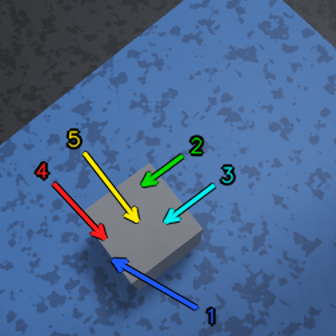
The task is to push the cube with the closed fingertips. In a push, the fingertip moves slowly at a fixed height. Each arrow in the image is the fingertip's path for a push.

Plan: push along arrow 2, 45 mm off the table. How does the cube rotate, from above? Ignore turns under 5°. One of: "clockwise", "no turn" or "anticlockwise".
anticlockwise

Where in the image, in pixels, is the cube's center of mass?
[144, 230]

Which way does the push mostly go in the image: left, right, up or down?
left

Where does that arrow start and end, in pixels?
From [181, 156] to [143, 184]
